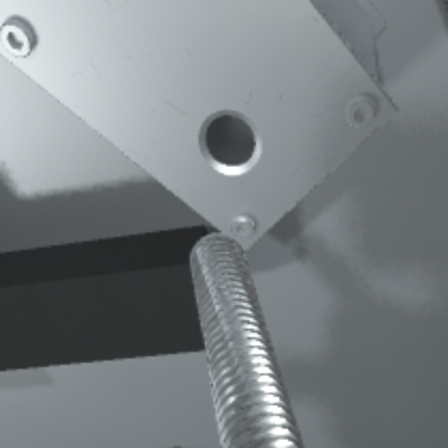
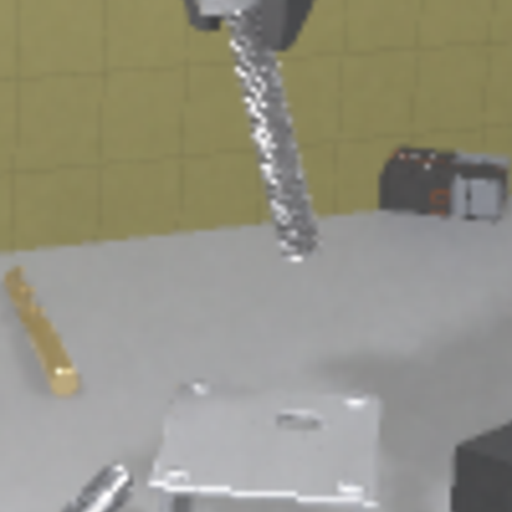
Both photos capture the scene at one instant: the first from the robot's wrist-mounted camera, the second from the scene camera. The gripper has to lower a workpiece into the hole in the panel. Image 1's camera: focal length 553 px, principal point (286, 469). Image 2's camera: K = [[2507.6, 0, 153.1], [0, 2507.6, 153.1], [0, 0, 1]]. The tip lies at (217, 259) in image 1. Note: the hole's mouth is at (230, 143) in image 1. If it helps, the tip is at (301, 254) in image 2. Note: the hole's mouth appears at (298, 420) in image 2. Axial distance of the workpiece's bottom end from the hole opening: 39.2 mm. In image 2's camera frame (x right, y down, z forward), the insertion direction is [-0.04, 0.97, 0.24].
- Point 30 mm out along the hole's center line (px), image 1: (216, 230)
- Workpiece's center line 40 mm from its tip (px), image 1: (252, 408)
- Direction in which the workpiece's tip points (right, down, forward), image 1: [-0.20, -0.73, 0.65]
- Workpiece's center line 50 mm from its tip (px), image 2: (251, 40)
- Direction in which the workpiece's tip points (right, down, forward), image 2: [0.23, 0.96, 0.17]
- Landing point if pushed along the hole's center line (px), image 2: (292, 419)
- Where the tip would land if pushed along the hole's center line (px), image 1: (235, 140)
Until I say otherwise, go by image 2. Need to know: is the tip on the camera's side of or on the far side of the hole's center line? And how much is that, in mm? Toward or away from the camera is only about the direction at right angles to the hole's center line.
0 mm
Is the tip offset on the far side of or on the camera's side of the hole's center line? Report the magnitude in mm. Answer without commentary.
0 mm
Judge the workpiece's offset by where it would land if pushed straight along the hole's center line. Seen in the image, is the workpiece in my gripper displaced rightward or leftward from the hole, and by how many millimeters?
Leftward, 1 mm
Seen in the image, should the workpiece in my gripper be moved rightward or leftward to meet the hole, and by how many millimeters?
Rightward, 1 mm
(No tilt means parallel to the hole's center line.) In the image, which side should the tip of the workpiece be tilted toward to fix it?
Left
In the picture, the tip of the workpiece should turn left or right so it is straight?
left
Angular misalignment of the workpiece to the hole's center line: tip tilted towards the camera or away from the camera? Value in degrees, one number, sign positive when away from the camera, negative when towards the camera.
-3
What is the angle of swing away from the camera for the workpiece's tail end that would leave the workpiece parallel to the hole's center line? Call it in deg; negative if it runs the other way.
-3
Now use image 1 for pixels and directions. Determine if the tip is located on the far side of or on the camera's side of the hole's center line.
Camera's side
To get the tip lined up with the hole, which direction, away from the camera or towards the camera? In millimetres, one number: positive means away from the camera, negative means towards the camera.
1
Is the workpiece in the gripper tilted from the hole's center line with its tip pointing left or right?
Left
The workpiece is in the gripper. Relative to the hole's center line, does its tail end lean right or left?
Right
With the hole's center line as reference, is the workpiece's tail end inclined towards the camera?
Yes
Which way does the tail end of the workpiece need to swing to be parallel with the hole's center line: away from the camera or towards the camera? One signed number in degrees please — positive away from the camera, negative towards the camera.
13
